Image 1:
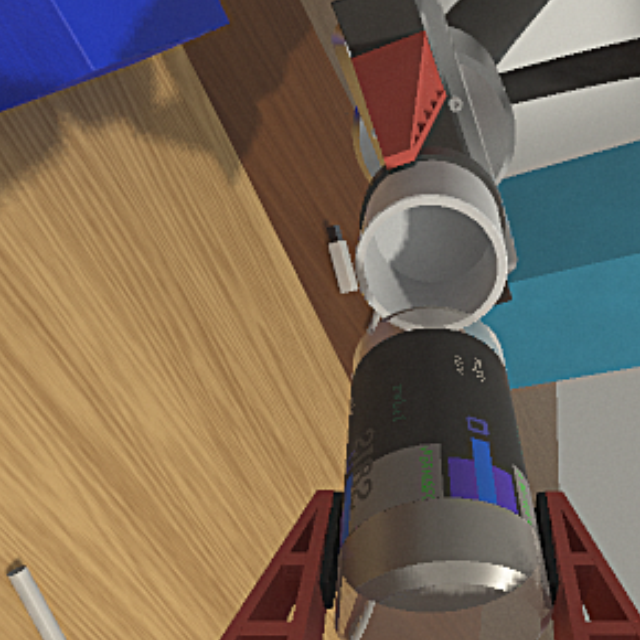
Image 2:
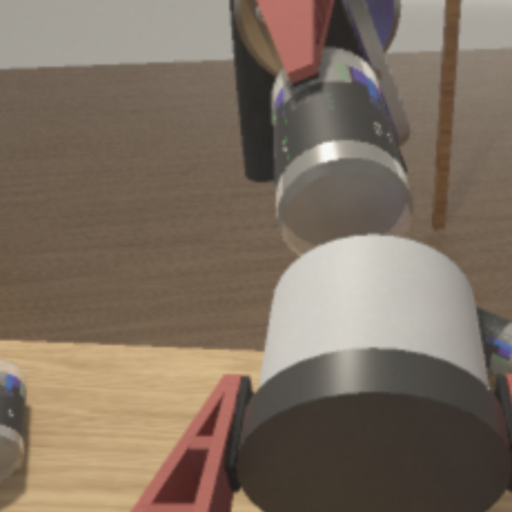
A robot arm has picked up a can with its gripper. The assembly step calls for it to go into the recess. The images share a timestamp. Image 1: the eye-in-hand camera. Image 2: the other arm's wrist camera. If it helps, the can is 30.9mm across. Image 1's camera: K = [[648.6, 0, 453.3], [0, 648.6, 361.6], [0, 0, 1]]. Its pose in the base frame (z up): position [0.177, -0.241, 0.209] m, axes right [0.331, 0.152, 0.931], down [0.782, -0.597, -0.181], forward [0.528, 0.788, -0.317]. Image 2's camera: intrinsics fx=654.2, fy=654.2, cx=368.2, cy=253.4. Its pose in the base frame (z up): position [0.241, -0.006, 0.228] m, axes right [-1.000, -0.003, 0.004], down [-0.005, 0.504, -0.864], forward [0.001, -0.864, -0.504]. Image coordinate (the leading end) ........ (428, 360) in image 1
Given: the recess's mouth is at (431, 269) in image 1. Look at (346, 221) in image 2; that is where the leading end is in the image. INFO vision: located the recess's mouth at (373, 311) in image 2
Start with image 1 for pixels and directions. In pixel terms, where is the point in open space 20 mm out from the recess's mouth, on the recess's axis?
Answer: (430, 309)

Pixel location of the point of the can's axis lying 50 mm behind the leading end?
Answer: (441, 575)

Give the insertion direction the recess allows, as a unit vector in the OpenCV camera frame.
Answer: [-0.02, -0.56, 0.83]

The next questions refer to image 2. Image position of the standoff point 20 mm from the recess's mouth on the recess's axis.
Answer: (373, 243)

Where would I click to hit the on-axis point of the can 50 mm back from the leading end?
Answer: (328, 111)

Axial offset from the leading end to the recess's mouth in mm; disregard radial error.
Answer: 30 mm

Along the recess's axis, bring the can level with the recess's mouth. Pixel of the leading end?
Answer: (341, 320)

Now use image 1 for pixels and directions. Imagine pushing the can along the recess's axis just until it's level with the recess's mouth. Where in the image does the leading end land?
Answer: (430, 292)

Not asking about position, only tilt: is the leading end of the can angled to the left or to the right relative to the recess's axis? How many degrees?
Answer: left, 3.4°

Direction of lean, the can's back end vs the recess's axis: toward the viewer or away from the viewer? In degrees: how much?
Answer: away, 6.7°

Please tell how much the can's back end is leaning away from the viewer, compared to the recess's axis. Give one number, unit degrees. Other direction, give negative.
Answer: 6.7

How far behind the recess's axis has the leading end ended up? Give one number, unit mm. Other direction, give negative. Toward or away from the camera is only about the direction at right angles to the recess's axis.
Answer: 6

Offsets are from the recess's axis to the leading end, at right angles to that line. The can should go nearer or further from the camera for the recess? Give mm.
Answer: Nearer, 6 mm.
